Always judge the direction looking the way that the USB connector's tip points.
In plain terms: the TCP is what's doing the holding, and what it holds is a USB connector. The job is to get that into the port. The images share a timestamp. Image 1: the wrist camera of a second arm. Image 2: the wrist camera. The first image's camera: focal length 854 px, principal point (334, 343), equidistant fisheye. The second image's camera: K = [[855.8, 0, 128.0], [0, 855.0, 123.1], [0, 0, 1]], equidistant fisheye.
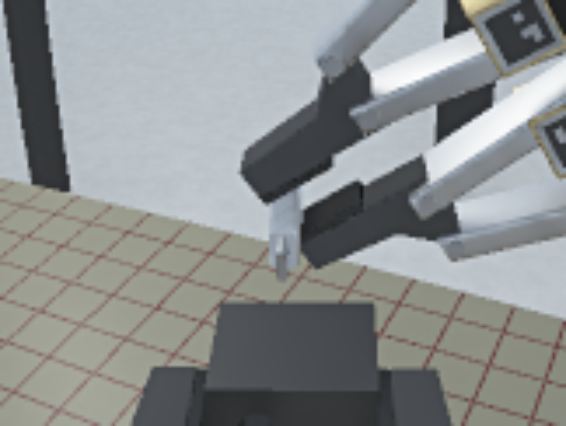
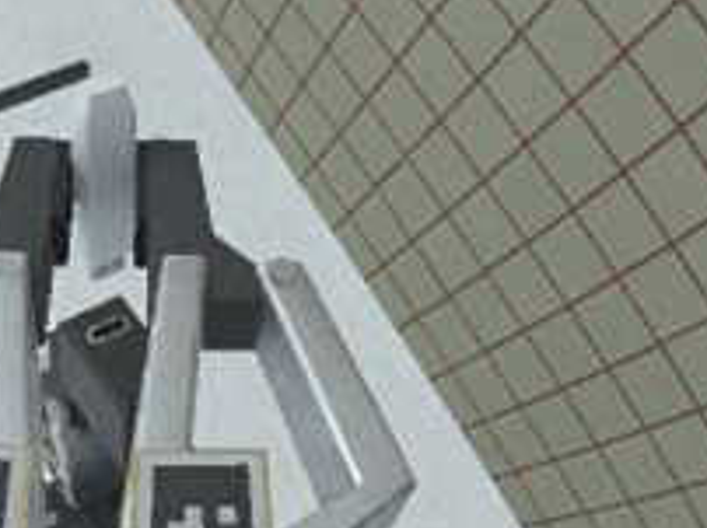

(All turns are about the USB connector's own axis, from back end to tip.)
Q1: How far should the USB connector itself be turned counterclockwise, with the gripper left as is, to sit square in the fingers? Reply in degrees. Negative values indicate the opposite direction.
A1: -31

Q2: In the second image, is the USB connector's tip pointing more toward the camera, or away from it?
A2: Away
